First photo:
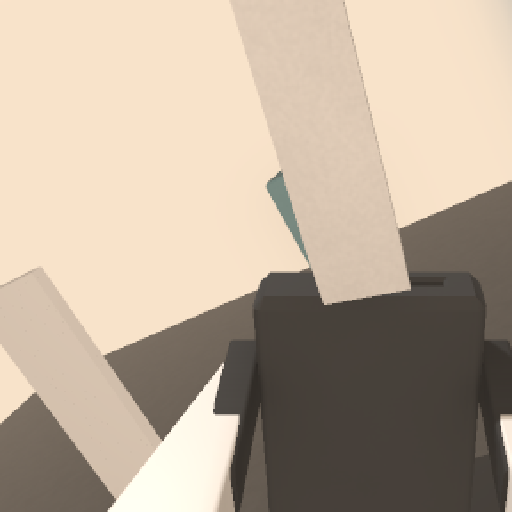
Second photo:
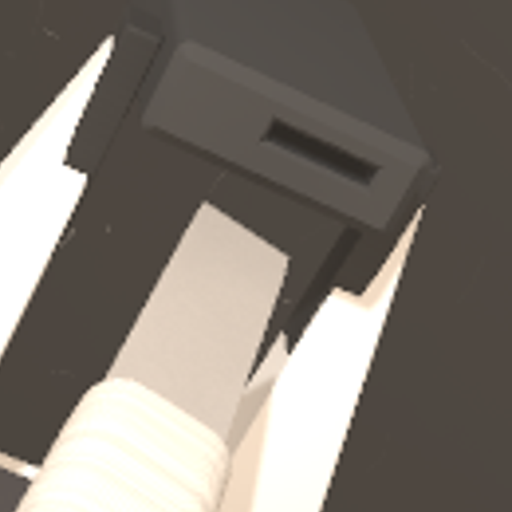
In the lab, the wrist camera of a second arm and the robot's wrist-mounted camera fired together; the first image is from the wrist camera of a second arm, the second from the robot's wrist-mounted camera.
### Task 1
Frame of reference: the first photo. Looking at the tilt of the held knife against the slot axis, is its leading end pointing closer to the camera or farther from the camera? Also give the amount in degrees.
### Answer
1° farther
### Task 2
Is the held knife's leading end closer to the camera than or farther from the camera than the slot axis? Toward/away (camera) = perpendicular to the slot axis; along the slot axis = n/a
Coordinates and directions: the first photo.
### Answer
closer
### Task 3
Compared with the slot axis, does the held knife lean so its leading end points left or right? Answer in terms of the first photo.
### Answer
right
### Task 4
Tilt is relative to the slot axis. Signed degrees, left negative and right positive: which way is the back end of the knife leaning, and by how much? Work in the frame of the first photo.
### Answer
-14°
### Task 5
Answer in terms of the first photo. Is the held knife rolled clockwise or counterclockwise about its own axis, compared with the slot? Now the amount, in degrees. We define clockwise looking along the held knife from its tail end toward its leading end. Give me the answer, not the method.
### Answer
5° clockwise
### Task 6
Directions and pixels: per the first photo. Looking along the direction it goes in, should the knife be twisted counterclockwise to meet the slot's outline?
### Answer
Yes.
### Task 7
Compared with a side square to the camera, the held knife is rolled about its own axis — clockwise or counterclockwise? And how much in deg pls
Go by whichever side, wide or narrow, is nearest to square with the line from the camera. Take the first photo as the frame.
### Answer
12° clockwise
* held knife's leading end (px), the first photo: [366, 296]
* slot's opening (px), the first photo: [397, 281]
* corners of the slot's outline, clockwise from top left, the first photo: [350, 278], [443, 278], [444, 285], [350, 285]
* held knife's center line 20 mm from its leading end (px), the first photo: [331, 166]
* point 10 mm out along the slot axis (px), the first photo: [398, 222]
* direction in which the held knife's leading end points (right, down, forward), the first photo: [0.24, 0.84, 0.49]
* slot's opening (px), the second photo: [322, 156]
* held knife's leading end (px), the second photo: [245, 231]
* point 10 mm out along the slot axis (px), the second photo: [332, 184]
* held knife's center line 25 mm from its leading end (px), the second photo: [218, 292]
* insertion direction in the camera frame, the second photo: [0.01, -0.57, 0.82]
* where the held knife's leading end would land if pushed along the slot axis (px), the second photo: [243, 222]
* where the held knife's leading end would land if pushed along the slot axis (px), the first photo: [367, 314]
